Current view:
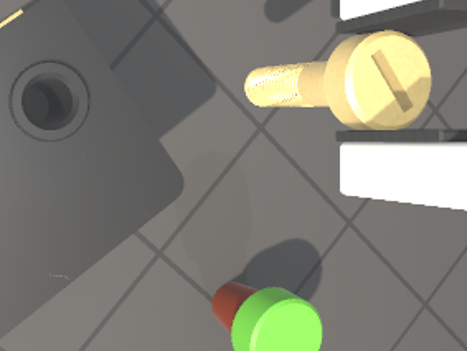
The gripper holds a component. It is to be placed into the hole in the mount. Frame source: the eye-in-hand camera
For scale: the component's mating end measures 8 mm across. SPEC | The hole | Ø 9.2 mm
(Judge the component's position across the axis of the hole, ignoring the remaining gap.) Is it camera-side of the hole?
No.
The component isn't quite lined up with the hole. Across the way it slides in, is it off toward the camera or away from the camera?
away
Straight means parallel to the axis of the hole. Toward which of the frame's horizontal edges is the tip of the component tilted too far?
Toward the top edge
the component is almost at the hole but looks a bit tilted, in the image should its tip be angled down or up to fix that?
its tip should be angled down.
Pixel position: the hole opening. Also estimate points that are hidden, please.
(50, 101)
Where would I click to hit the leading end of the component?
(261, 86)
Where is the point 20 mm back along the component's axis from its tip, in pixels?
(314, 84)
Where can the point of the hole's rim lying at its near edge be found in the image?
(27, 105)
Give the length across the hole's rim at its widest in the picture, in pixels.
48
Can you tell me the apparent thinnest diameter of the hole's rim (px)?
47
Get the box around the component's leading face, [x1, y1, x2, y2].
[244, 67, 278, 105]
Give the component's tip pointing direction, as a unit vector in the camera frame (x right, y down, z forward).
[-0.28, -0.05, 0.96]
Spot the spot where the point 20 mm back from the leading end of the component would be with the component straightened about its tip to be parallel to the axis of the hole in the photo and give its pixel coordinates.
(314, 79)
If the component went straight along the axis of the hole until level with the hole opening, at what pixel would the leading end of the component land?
(253, 87)
